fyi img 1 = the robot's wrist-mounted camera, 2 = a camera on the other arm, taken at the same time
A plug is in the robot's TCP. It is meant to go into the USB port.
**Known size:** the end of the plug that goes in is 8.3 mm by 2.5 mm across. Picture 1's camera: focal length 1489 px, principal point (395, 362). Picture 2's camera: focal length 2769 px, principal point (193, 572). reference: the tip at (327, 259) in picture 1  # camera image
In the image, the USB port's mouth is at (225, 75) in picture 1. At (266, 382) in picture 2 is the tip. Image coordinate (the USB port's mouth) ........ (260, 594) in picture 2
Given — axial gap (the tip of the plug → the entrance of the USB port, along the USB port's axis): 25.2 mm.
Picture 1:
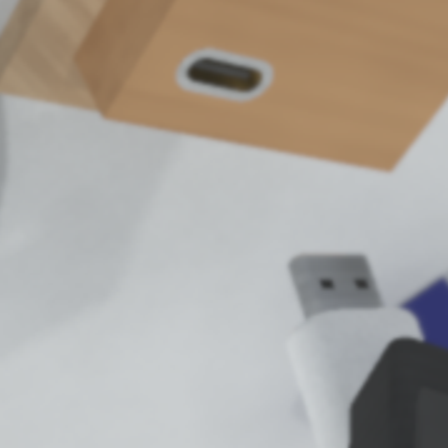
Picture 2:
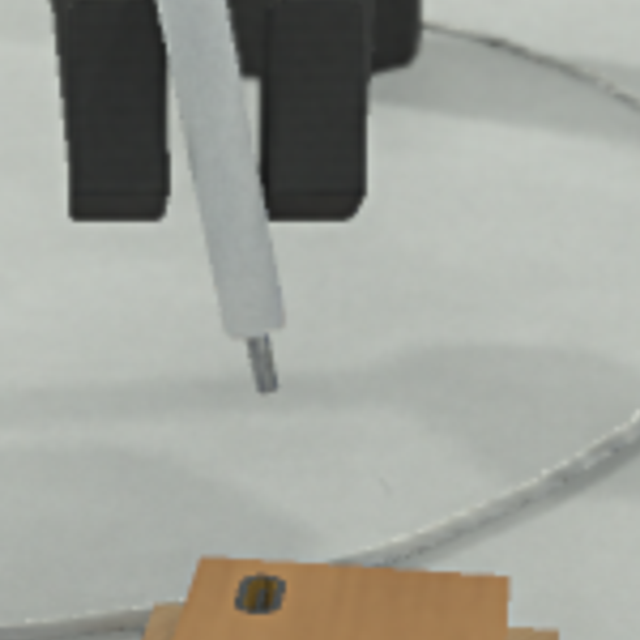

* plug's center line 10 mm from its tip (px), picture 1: (360, 356)
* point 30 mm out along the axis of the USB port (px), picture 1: (350, 298)
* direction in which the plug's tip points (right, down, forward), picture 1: [-0.31, -0.88, 0.37]
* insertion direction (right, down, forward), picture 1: [-0.43, -0.76, 0.49]
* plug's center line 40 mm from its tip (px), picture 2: (194, 22)
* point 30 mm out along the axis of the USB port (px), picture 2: (267, 340)
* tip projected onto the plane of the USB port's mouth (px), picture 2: (260, 594)
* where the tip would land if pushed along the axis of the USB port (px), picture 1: (224, 75)
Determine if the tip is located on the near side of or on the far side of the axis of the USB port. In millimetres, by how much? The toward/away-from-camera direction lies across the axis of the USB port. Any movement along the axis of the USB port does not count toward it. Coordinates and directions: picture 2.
0 mm
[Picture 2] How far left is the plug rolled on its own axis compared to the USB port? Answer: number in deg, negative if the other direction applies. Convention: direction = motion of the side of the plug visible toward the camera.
-10.8
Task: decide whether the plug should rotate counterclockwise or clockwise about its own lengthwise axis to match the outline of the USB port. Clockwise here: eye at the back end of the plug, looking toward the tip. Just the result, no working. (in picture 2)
clockwise
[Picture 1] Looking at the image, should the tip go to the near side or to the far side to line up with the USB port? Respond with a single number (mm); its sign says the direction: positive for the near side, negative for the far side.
0
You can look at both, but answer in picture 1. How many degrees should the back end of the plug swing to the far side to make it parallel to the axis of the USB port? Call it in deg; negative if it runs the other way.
-7.6
